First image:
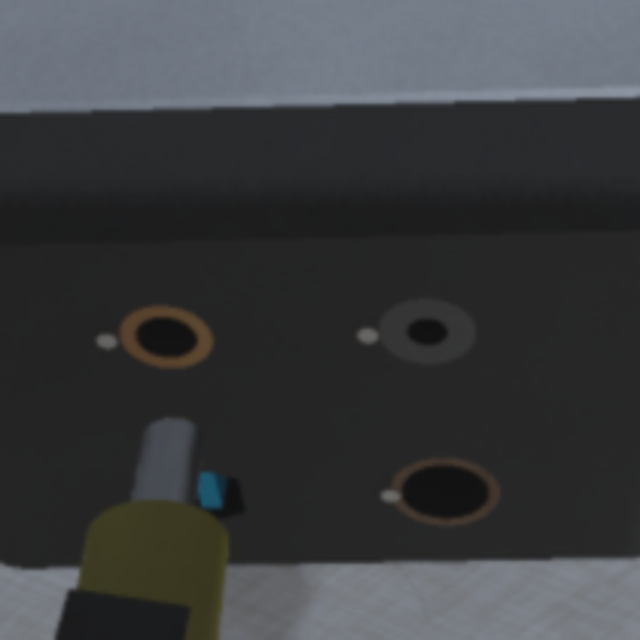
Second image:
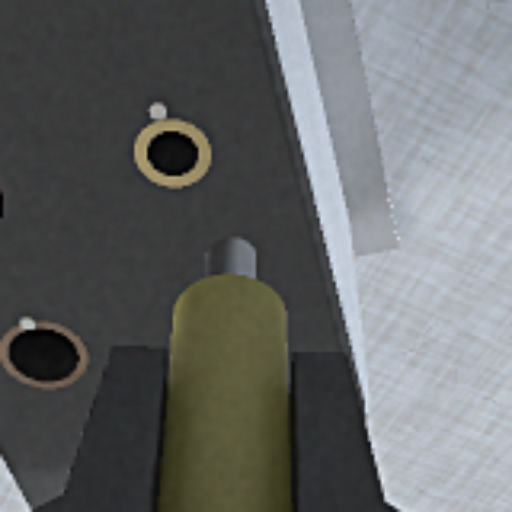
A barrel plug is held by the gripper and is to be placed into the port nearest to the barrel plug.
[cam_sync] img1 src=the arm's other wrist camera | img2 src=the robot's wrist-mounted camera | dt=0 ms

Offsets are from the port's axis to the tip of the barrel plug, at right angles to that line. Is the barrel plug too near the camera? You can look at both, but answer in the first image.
Yes
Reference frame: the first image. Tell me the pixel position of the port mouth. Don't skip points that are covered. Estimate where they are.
[166, 337]
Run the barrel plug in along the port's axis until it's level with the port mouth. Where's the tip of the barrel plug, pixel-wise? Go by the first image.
[206, 292]
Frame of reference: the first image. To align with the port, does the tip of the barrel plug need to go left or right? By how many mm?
3 mm left
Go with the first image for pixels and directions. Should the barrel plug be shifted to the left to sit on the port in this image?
Yes
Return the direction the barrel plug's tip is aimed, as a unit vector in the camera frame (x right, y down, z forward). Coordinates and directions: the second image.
[-0.03, -0.68, 0.73]
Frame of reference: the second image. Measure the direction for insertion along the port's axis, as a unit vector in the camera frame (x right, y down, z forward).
[-0.03, -0.64, 0.77]
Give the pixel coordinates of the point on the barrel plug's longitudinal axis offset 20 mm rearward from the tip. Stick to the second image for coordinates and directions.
[228, 377]
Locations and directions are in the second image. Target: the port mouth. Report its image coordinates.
[172, 153]
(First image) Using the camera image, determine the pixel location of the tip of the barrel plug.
[175, 430]
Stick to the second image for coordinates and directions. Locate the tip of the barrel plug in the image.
[231, 252]
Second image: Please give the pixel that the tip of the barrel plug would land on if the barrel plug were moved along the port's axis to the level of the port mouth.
[234, 178]
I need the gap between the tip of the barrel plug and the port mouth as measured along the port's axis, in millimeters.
16
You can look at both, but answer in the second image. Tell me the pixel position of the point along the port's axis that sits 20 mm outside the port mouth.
[161, 247]
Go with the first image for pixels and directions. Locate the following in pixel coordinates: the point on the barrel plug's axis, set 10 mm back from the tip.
[159, 530]
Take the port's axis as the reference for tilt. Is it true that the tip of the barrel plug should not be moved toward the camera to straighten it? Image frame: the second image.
Yes
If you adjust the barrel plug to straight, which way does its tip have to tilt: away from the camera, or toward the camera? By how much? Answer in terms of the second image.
Away from the camera, 3 degrees
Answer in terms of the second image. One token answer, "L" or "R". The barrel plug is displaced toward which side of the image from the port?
R
